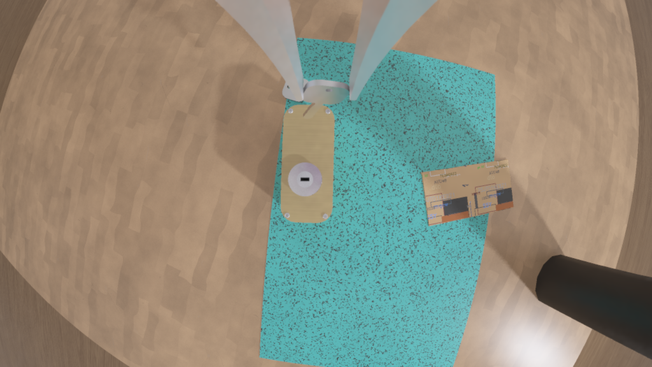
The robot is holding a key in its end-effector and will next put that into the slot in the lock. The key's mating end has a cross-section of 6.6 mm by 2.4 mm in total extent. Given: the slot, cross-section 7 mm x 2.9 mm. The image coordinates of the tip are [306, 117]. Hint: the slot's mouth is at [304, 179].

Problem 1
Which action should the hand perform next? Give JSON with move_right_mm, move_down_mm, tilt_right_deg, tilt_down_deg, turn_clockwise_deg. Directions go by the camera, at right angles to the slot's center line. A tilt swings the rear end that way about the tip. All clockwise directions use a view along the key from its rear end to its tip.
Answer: {"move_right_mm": -2.5, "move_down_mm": 43.1, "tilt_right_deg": -18, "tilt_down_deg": 5, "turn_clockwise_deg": 1}
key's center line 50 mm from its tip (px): [328, 87]
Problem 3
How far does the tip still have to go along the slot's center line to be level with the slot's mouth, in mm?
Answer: Unclear when looking along the axis: probably 3 to 26 mm. A look from the side would help.
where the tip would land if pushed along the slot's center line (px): [308, 124]
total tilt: 19°
